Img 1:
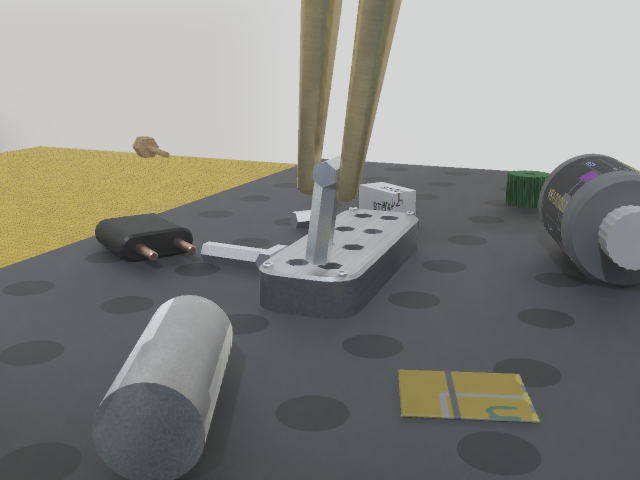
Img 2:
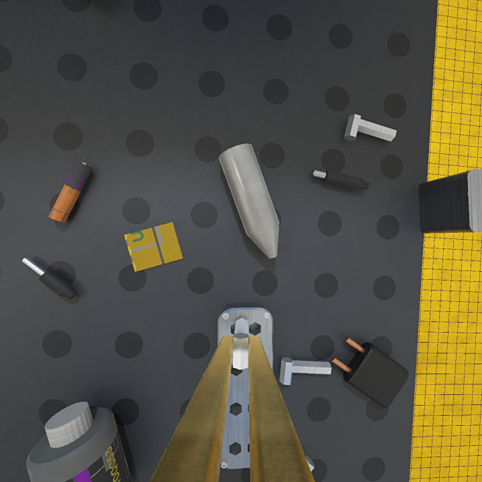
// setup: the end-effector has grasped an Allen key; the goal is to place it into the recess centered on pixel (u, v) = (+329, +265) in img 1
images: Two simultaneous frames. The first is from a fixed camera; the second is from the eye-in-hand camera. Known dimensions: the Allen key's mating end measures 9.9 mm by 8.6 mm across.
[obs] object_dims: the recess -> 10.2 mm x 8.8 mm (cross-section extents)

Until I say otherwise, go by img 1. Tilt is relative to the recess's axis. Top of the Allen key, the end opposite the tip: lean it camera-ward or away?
Away
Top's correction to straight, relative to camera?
3° away from the camera.
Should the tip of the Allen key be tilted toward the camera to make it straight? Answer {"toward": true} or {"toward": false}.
{"toward": true}
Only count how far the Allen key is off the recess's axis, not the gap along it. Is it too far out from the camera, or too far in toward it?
Too far in toward the camera, 3.1 mm.
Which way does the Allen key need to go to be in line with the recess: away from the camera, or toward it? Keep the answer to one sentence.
It needs to go away from the camera.
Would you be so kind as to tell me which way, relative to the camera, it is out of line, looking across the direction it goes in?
Toward the camera
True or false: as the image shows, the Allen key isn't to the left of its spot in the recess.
False
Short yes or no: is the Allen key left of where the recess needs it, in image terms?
Yes
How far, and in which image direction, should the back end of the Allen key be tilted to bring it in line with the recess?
7° to the left
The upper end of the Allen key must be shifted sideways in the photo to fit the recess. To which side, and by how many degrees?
Left, 7°
